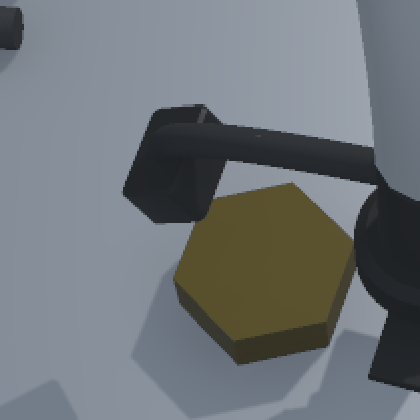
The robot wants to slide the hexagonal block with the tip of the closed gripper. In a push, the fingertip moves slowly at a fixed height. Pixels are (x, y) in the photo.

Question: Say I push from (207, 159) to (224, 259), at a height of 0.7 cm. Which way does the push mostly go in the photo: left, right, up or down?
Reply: down

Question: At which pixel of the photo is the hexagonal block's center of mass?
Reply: (266, 273)

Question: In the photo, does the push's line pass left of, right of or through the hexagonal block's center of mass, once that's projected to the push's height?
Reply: Left of it

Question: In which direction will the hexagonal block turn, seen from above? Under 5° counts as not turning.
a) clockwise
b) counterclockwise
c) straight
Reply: b
